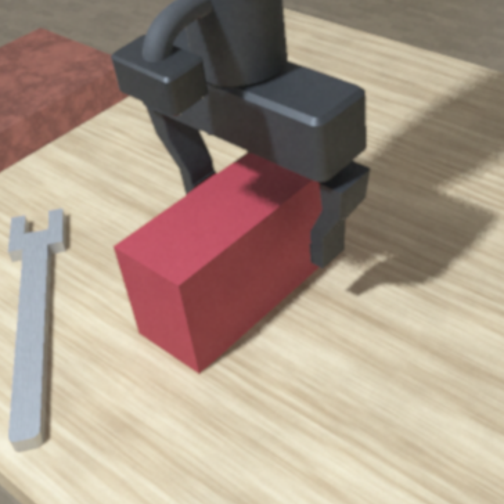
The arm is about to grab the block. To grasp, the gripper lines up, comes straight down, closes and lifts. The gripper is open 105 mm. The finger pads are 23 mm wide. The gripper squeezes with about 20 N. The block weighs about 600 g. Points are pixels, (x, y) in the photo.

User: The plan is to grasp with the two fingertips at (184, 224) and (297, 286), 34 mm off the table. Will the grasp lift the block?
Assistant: Yes
